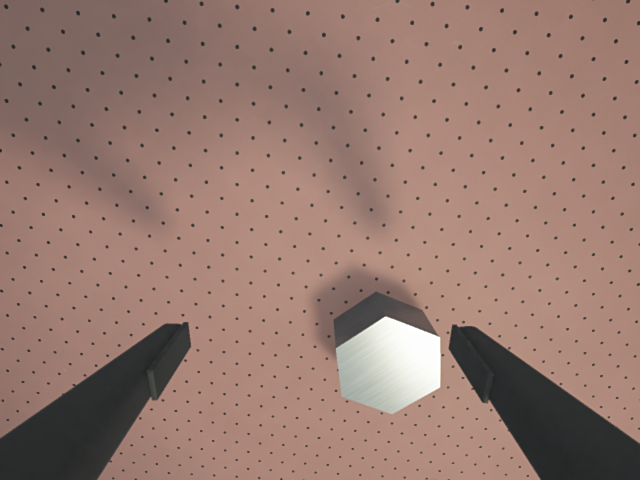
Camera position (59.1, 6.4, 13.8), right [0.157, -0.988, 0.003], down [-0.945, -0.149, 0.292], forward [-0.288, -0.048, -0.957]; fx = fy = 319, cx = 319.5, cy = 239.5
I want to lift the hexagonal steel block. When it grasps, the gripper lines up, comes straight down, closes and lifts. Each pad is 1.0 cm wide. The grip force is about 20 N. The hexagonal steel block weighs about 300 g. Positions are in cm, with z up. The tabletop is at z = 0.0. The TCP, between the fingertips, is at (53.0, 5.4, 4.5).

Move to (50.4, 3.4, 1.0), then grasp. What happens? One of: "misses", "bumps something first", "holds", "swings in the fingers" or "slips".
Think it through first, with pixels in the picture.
Open fingertips: (262, 344) and (447, 346)
Their height above the table: 1.0 cm
Way in: clear.
The fingers overlap it by 1.3 cm from their tips.
Width at the pads: 4.4 cm
Once gripped, the pads press on it about 5° from head-on.
Weight: about 300 g
Center of mass: (383, 351), 0.2 cm horizontally from the middle of where it's gripped
The pads can hold that.
Answer: holds
